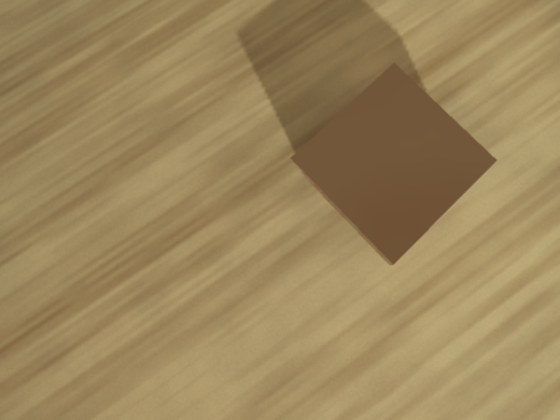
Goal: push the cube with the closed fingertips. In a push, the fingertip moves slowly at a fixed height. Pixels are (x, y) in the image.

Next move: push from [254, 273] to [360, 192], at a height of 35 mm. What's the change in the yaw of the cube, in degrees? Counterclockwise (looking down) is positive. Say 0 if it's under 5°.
0

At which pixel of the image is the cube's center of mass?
[391, 172]

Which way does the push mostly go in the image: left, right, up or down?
right
